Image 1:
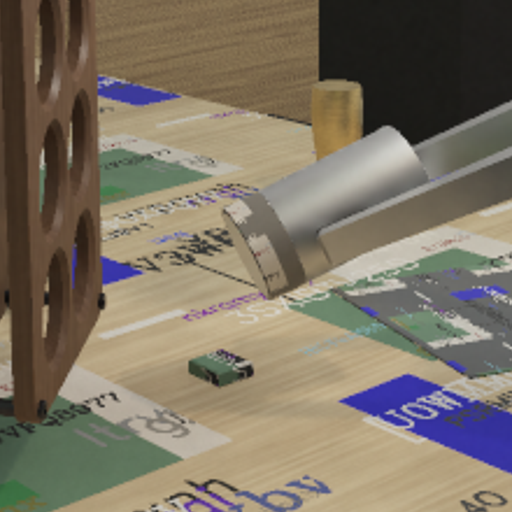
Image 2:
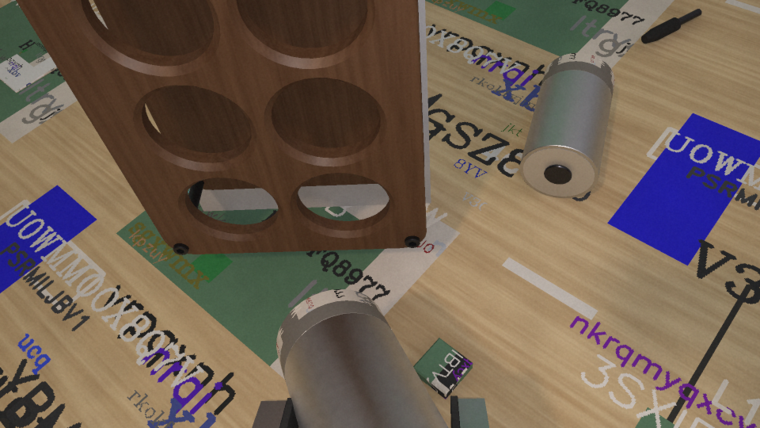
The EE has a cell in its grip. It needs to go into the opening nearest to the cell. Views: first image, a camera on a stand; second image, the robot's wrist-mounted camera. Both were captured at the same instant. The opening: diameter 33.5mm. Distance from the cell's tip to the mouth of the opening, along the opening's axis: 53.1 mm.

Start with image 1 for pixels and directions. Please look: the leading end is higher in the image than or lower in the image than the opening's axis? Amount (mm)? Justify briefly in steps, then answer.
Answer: Leading end at (245, 255), opening at (84, 264)
Gap along the axis ≈ 53.1 mm
Pushed straight in, it lands at (83, 247)
Its miss has a component of 17.4 px toward the top of the picture
Scale that way ≈ 3.07 px/mm
Offset = 17.4 / 3.07 = 5.7 mm
Answer: higher, 5.7 mm

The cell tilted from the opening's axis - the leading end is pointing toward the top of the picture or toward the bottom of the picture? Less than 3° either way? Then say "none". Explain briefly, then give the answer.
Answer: Leading end at (245, 255)
50 mm back along its center line: (381, 185)
If it were straight, that would be at (405, 263)
The difference has a component of 77.1 px toward the top of the picture
At about 3.16 px/mm, that's 77.1 / 3.16 = 24.4 mm
Its tail end leans asin(24.4 / 50) = 29° that way, so its leading end points toward the bottom of the picture
Answer: down

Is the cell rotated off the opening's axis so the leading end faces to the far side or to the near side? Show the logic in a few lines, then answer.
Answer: If it were straight, the cell would be seen about 84° from end-on
It's seen about 98° from end-on
Its tail end leans 98 - 84 = 14° to the far side, so its leading end points to the near side
Answer: near side

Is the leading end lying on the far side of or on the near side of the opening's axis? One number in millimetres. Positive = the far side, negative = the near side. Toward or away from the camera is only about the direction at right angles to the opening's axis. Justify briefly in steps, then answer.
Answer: Image 1: leading end at (245, 255), opening at (84, 264)
Image 2: leading end at (331, 336), opening at (342, 207)
Let g be the gap along the axis, d the offset away from image 1's camera, and s the offset downward in image 1
s ≈ -5.7 mm
In image 1 it looks 51.7 mm out along the axis: 0.98 g + 0.2 d = 51.7
In image 2 it looks -0.7 mm across the axis (right is positive): 0.99 d - 0.16 s = -0.7
Solving: g = 53.1 mm, d = -1.6 mm
Answer: -1.6
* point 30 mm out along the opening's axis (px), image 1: (174, 269)
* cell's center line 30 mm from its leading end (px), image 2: (361, 404)
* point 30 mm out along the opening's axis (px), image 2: (337, 279)
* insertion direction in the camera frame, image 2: [0.02, -0.79, 0.61]
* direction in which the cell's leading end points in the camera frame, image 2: [-0.32, -0.42, 0.85]
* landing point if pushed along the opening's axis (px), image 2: (341, 197)

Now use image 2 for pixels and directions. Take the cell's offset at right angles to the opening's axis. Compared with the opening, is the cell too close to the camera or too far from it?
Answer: Too close
